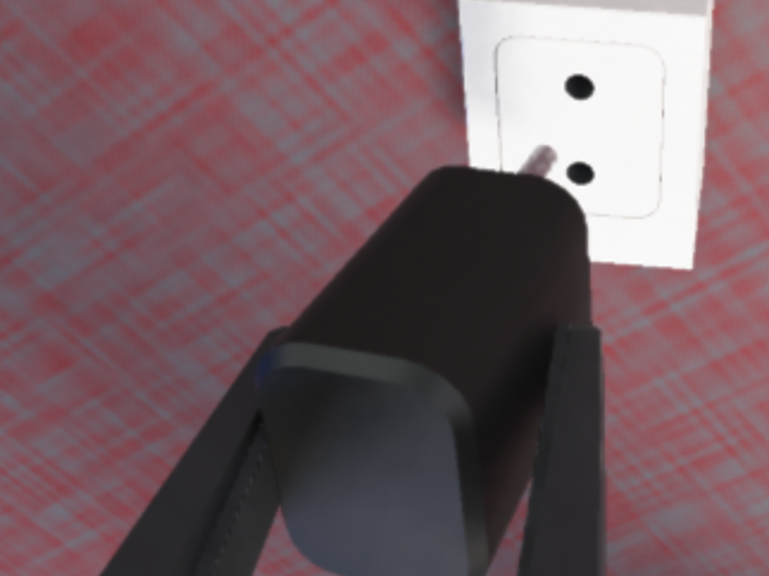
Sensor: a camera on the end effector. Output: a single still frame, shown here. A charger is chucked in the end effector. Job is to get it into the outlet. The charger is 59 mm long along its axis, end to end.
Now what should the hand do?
Swing the charger's rear end 9 deg right, pivoting on its tip. Twist it 3 deg clockwise, as seen from its rear end. Shift the charger 1.1 mm right and 2.9 mm farther from the camera. Then slide it straight in.
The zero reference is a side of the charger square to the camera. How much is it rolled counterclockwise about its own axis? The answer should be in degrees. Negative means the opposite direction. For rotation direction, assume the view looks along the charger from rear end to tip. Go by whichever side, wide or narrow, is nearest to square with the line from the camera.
+30
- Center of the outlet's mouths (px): (579, 131)
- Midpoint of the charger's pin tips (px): (549, 206)
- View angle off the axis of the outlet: 34 deg
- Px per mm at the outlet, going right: 5.4
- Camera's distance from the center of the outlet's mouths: 19.5 cm
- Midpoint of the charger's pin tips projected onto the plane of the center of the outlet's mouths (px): (578, 117)
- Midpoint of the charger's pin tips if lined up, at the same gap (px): (551, 221)
